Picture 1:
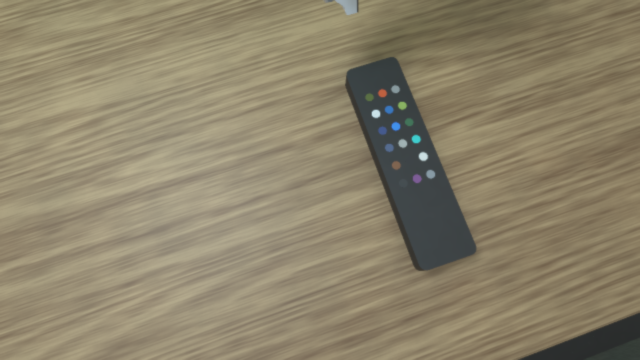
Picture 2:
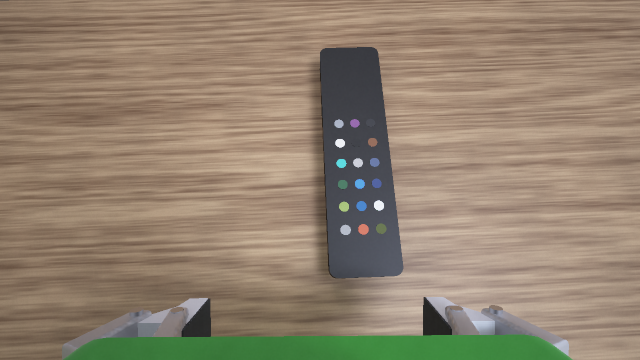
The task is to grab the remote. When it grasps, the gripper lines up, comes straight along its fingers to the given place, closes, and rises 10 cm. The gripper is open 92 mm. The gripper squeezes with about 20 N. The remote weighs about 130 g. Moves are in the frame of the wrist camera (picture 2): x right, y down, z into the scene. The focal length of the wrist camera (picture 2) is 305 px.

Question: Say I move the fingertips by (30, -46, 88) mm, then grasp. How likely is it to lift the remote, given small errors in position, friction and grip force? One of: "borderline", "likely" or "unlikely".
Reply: likely
